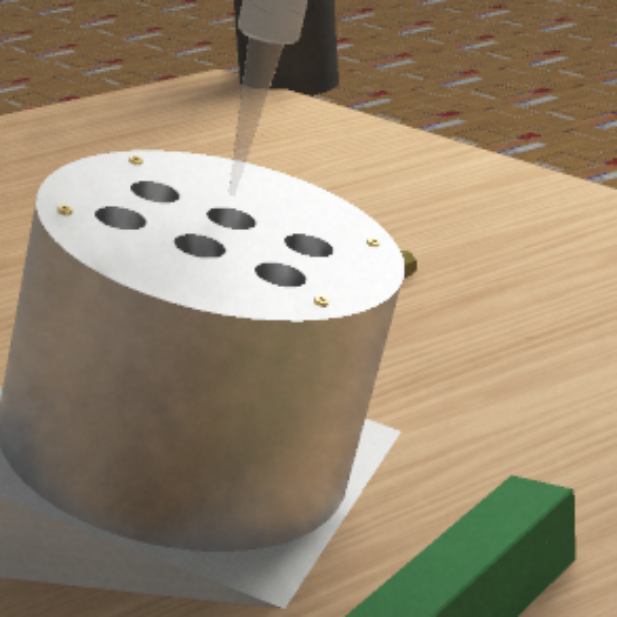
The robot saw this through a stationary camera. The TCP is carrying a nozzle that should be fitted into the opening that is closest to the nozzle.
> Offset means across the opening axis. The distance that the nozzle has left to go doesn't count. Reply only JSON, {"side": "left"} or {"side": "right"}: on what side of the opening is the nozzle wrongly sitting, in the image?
{"side": "left"}
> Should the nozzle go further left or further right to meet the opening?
right
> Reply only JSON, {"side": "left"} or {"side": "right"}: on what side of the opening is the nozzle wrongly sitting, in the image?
{"side": "left"}
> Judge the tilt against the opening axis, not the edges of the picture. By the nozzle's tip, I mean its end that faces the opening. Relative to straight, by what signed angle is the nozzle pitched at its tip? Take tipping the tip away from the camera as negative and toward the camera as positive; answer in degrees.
+4°
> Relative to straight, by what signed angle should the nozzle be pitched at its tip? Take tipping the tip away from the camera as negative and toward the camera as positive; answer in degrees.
-4°
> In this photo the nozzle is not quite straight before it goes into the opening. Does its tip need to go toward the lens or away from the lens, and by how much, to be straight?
Away from the lens, 4°
